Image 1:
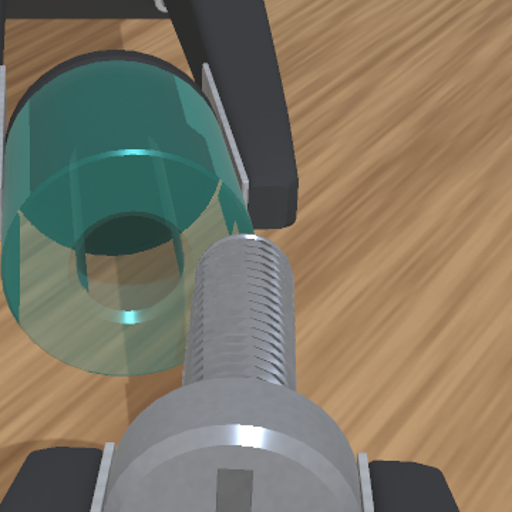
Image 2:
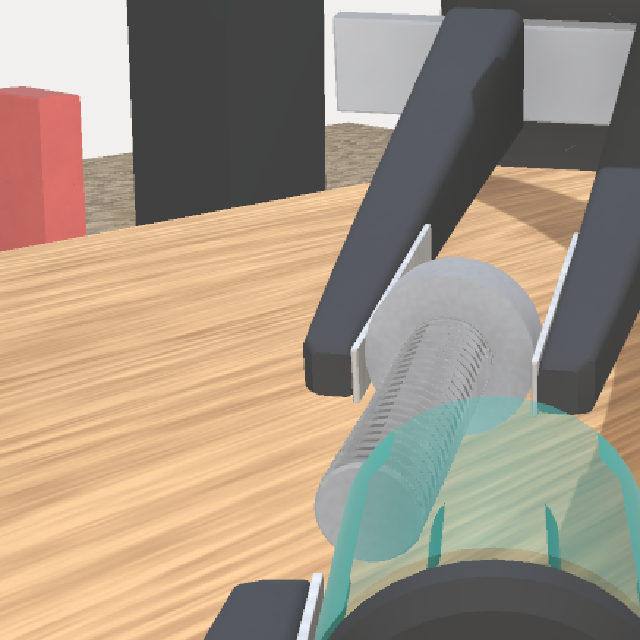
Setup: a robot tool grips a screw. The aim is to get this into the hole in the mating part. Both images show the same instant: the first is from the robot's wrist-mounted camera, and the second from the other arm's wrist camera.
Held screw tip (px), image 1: (244, 275)
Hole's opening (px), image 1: (131, 268)
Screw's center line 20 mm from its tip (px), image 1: (239, 380)
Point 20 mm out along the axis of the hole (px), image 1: (147, 376)
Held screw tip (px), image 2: (367, 514)
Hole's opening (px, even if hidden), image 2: (494, 535)
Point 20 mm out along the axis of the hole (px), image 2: (495, 436)
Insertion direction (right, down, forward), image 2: [0.02, 0.29, -0.96]
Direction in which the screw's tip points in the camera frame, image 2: [-0.14, 0.31, -0.94]
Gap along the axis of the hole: 0.003 m
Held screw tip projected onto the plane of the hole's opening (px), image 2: (364, 530)
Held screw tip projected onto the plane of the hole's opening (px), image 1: (240, 262)
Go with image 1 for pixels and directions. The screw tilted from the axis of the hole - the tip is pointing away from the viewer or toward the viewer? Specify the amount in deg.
4 degrees away
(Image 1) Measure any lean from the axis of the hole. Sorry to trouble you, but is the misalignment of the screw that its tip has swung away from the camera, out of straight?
Yes
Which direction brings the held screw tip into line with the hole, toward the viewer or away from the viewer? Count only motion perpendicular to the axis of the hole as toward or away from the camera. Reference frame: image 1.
Toward
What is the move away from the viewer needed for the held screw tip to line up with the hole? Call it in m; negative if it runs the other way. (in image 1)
-0.002
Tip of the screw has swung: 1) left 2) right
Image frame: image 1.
2
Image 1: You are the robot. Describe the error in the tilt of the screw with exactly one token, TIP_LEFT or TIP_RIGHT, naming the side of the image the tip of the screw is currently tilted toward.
TIP_RIGHT
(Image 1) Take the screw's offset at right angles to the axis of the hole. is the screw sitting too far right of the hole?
yes
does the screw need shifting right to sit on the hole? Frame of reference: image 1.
no
